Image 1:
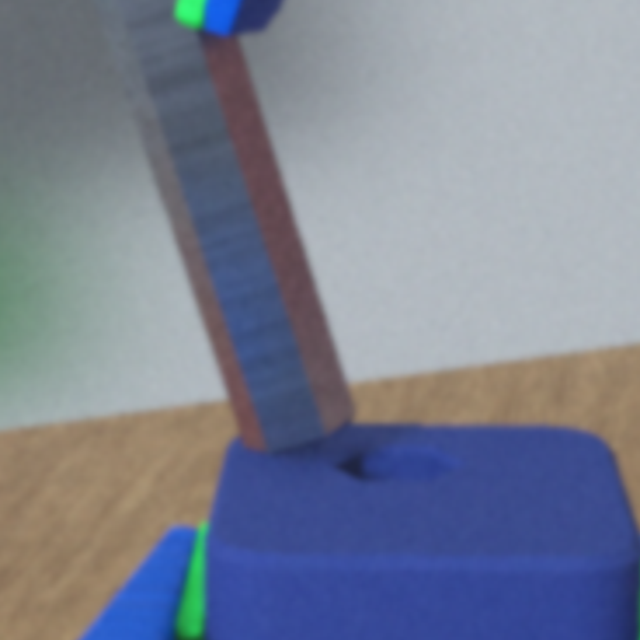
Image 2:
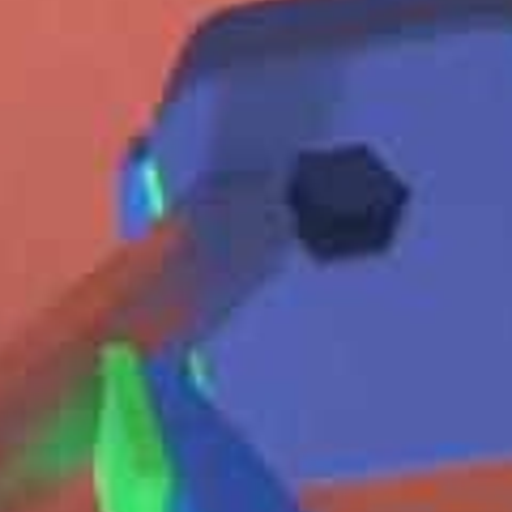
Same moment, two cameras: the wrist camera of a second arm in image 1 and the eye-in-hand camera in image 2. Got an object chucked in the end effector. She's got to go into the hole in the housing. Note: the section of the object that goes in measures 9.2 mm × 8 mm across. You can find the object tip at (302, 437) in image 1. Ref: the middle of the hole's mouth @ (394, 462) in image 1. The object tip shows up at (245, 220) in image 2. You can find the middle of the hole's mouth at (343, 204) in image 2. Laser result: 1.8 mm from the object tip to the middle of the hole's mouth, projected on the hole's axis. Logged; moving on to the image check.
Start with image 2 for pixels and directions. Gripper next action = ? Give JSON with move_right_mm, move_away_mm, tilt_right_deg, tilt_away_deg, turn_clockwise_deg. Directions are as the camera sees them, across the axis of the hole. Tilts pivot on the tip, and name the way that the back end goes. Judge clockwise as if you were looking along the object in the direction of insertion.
{"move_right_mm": 6.9, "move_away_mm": -2.2, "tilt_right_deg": 16, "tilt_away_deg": -7, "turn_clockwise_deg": -1}
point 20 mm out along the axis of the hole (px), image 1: (398, 201)
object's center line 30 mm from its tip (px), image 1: (177, 52)
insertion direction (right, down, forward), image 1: [-0.01, 0.92, 0.38]
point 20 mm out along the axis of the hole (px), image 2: (326, 296)
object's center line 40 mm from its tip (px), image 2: (4, 437)
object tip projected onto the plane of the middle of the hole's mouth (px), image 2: (247, 212)
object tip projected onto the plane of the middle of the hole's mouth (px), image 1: (302, 458)
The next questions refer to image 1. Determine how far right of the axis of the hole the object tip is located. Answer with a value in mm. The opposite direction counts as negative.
-7.2
